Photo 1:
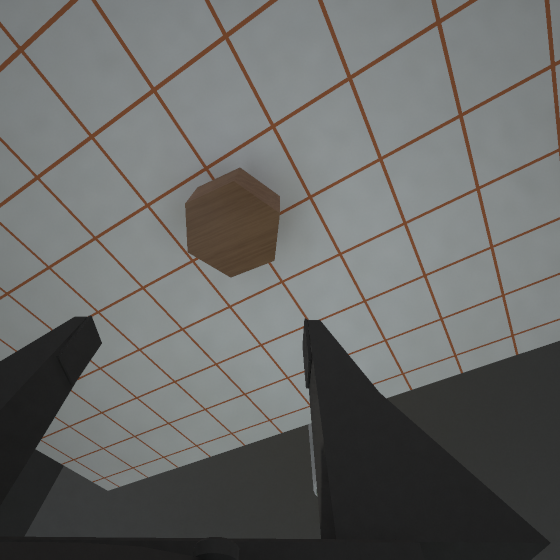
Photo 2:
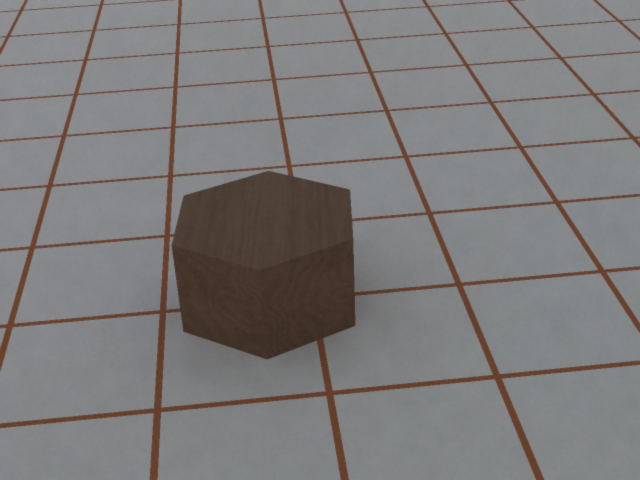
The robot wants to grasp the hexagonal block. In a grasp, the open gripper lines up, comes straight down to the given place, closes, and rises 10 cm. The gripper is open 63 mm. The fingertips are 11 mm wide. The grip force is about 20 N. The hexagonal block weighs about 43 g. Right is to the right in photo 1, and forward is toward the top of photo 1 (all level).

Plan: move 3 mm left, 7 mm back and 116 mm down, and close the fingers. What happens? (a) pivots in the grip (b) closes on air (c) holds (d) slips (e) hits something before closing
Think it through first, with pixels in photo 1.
Open fingertips: (185, 215) and (286, 217)
Their height above the table: 10 mm
Way in: clear.
The fingers overlap it by 20 mm from their tips.
Width at the pads: 52 mm
Once gripped, the pads press on it about 5° from head-on.
Weight: about 43 g
Center of mass: (235, 223), 3 mm horizontally from the middle of where it's gripped
The pads can hold that.
Answer: c

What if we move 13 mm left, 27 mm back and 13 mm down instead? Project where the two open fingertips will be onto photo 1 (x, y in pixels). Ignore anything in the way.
(101, 360) and (264, 362)

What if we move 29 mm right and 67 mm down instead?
(224, 237) and (354, 239)

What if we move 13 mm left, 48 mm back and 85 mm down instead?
(168, 296) and (271, 297)

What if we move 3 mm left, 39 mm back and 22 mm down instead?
(143, 365) and (290, 367)

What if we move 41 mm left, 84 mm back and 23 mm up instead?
(27, 534) and (191, 536)

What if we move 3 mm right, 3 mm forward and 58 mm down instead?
(164, 239) and (302, 241)

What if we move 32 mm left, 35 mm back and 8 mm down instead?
(52, 385) and (215, 387)
